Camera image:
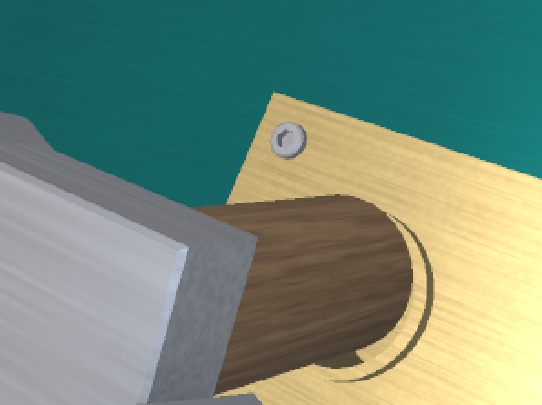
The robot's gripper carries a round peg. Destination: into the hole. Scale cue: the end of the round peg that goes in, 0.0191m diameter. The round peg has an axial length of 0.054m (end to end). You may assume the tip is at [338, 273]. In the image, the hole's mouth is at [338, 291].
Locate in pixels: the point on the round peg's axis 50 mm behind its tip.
[62, 329]
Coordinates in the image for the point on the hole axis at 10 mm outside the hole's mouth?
[302, 280]
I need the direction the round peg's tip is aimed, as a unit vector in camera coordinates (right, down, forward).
[0.66, -0.12, 0.74]
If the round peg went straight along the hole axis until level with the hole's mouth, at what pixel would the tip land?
[350, 277]
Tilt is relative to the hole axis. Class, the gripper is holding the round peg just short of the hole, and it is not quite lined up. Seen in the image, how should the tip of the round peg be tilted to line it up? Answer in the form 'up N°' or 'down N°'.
down 15°
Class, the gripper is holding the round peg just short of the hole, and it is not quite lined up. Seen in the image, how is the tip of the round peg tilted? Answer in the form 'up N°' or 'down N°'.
up 15°
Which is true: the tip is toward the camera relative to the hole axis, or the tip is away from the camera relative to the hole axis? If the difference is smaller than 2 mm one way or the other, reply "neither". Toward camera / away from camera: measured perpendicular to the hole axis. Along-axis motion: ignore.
neither
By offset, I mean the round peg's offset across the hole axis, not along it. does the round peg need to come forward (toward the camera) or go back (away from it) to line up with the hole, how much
back, 0.9 mm
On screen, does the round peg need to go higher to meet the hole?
No
